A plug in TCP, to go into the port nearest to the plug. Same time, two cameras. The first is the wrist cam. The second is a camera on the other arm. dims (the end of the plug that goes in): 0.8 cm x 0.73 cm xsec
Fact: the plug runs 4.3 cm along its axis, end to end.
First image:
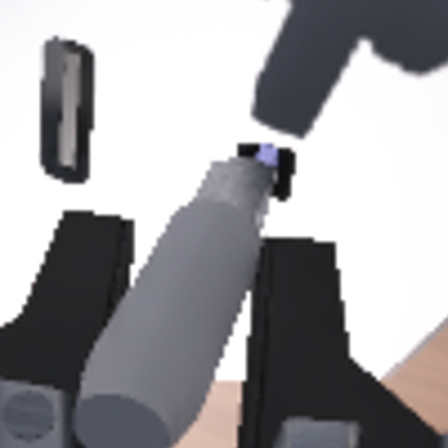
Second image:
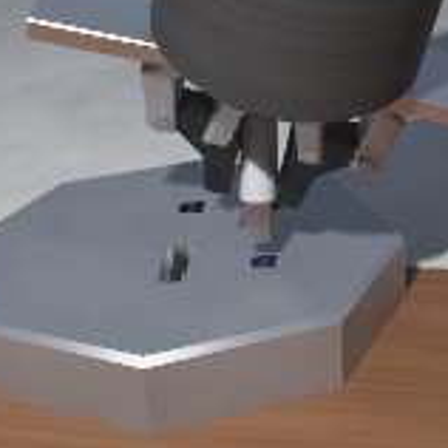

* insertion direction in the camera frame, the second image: [0.04, 0.91, 0.42]
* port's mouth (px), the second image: (263, 261)
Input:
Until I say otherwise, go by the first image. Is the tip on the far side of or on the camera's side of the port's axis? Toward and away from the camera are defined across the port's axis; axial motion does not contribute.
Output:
camera's side
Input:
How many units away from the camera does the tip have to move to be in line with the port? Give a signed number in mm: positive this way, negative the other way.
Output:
1.5
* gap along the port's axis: 6.6 mm
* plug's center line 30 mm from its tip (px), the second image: (258, 136)
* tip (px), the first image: (241, 186)
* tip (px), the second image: (258, 238)
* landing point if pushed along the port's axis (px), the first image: (256, 155)
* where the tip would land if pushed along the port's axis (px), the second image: (260, 259)
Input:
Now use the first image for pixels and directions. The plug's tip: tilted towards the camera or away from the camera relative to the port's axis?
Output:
away
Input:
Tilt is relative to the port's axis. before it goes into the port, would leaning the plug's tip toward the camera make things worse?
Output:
no
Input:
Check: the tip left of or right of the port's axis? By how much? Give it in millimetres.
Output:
left, 1.5 mm
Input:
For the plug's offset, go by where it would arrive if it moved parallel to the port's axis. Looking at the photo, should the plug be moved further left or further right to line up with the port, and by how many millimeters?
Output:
Further right, 1.5 mm
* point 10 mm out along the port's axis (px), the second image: (262, 230)
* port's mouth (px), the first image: (263, 169)
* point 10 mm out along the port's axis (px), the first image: (240, 218)
